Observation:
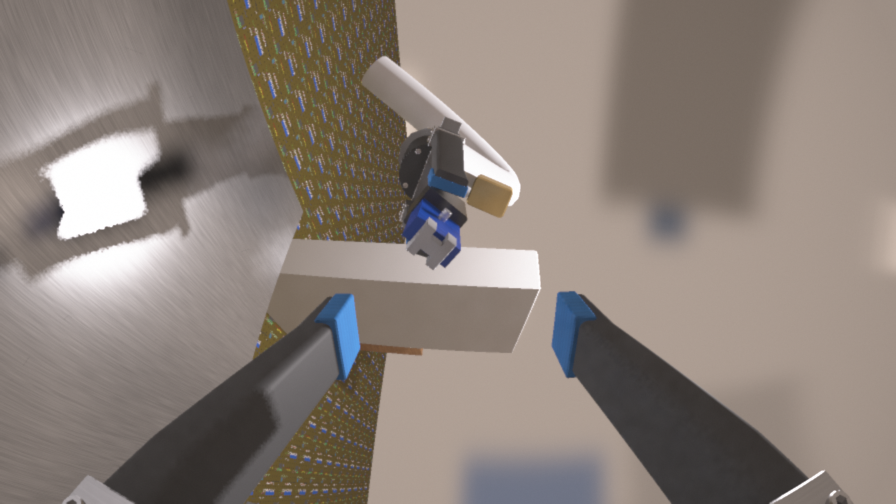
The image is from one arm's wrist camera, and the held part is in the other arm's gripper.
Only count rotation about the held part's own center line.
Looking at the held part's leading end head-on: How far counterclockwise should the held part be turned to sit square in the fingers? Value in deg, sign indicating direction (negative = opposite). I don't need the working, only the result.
18
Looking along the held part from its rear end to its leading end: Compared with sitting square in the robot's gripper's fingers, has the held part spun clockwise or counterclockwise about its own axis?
counterclockwise
